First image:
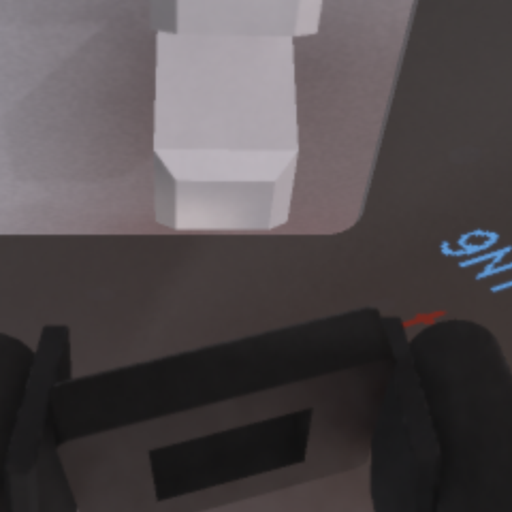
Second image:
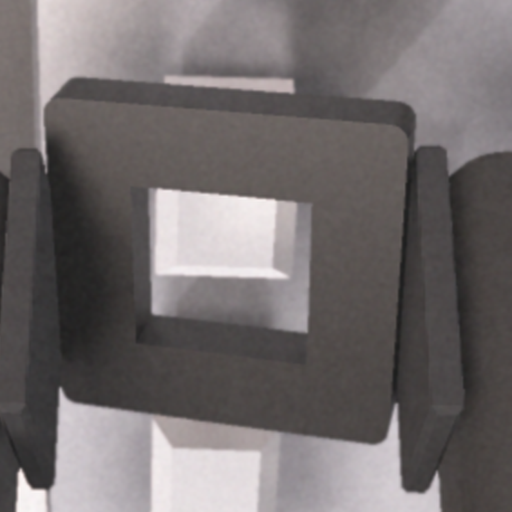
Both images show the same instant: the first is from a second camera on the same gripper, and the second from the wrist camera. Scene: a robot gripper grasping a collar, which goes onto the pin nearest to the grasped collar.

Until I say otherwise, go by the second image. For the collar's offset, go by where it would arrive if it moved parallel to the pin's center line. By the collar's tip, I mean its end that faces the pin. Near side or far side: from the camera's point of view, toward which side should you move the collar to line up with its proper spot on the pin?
Far side

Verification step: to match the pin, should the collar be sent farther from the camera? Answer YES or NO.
YES

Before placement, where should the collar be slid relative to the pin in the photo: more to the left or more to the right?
It should be slid more to the left.

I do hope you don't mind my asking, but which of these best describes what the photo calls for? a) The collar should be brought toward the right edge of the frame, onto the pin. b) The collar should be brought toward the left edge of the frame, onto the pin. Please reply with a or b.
b

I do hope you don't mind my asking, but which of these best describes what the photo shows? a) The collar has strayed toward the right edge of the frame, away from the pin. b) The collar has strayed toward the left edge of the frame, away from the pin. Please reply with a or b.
a

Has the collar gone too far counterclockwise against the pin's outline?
Yes

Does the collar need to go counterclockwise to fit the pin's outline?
No

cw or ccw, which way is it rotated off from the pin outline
ccw

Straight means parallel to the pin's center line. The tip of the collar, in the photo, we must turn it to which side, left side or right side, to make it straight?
left

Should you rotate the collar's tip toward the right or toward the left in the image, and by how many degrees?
Toward the left, 13°
